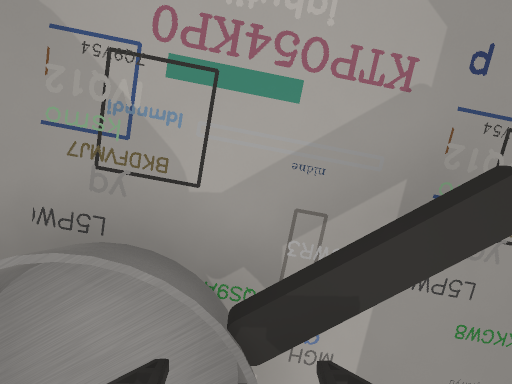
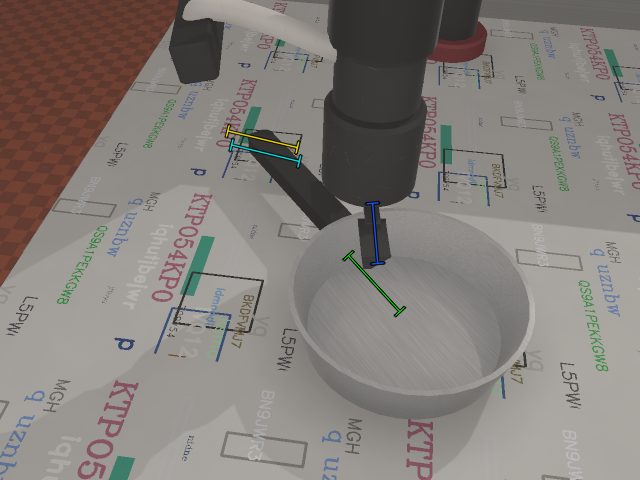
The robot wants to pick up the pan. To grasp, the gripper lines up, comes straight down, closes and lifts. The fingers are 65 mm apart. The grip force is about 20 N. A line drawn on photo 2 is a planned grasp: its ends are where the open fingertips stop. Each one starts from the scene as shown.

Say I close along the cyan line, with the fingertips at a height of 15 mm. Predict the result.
It slips out as the fingers close.

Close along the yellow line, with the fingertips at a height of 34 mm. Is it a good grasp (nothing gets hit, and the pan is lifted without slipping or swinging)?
No
